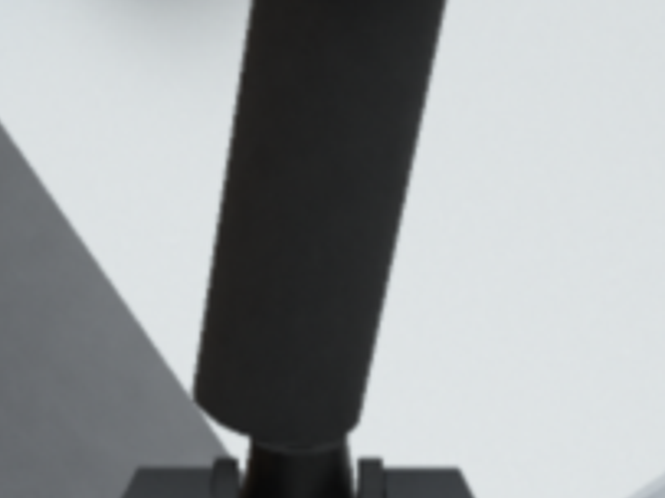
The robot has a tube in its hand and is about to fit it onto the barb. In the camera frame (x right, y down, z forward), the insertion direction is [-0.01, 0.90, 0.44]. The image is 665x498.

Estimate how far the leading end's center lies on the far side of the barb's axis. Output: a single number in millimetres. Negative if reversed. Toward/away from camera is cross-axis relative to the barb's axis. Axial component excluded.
-0.2

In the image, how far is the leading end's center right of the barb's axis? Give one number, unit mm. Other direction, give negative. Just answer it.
-1.6

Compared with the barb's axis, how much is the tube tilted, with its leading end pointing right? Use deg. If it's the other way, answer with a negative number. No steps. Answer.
-9

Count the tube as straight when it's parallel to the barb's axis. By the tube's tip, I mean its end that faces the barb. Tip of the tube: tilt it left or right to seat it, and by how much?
Right by 9°

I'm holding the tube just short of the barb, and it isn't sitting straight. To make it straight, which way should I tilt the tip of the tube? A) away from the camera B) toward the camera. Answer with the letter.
B

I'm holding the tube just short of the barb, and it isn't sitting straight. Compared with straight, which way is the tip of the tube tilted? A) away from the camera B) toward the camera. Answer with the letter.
A
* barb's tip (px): [299, 435]
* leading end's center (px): [276, 405]
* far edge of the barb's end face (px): [299, 417]
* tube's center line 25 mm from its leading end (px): [341, 38]
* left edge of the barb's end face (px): [250, 435]
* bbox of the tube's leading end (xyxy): [191, 366, 359, 448]
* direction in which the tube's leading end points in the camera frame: [-0.16, 0.83, 0.53]
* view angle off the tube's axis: 63°
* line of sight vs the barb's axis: 68°
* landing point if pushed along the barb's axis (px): [275, 436]
